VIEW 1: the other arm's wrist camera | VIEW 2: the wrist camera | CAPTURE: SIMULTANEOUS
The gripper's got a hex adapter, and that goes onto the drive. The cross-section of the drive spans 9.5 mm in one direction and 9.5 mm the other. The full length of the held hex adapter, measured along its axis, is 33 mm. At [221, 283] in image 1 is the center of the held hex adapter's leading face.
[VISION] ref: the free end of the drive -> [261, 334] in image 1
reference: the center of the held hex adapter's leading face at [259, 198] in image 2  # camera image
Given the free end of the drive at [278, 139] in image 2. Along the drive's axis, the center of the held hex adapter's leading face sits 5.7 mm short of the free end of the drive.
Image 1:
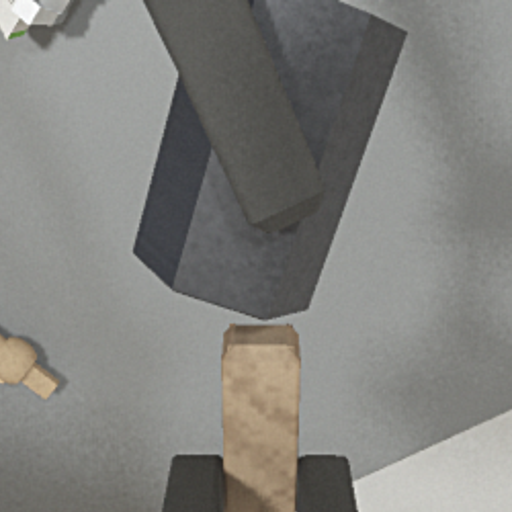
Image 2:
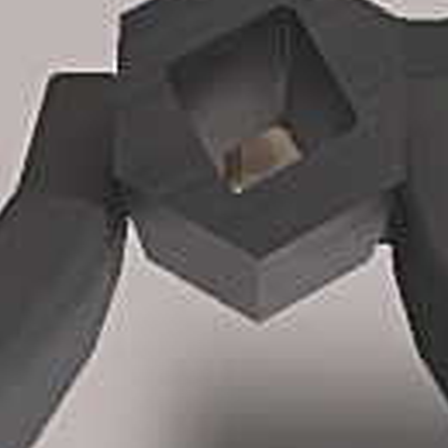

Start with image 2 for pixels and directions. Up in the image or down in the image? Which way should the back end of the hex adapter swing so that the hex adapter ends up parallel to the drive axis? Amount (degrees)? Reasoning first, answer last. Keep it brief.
Leading end at [259, 198]
30 mm back along its center line: [261, 106]
If it were straight, that would be at [291, 244]
The difference has a component of 136.4 px up in the image
At about 14.7 px/mm, that's 136.4 / 14.7 = 9.3 mm
Its back end leans asin(9.3 / 30) = 18° that way, so its leading end points down in the image
Answer: down, 18°

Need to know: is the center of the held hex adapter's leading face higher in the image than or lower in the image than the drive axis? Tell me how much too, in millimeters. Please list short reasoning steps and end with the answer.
Leading end at [259, 198], drive at [278, 139]
Gap along the axis ≈ 5.7 mm
Pushed straight on, it lands at [255, 191]
Its miss has a component of 52.3 px down in the image
Scale that way ≈ 11.0 px/mm
Offset = 52.3 / 11.0 = 4.8 mm
Answer: lower, 4.8 mm

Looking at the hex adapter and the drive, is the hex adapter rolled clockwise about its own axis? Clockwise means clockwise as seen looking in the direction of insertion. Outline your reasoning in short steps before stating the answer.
Across its leading end, its midline runs from [154, 256] to [362, 142]
Matched to the drive, that would run from [139, 196] to [378, 199]
So it's rolled about 30° counterclockwise
Answer: no

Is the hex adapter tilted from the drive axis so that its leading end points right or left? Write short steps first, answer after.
Leading end at [259, 198]
30 mm back along its center line: [261, 106]
If it were straight, that would be at [291, 244]
The difference has a component of 28.0 px left
At about 14.75 px/mm, that's 28.0 / 14.75 = 1.9 mm
Its back end leans asin(1.9 / 30) = 4° that way, so its leading end points right
Answer: right
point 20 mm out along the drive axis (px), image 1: [261, 164]
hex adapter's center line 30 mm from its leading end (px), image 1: [303, 18]
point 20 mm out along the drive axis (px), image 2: [299, 156]
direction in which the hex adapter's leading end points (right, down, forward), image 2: [-0.08, 0.24, 0.97]
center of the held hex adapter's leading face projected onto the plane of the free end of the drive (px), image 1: [222, 327]

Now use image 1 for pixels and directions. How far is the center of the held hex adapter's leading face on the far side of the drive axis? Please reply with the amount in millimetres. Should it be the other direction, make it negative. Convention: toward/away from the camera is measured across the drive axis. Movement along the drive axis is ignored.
2.1
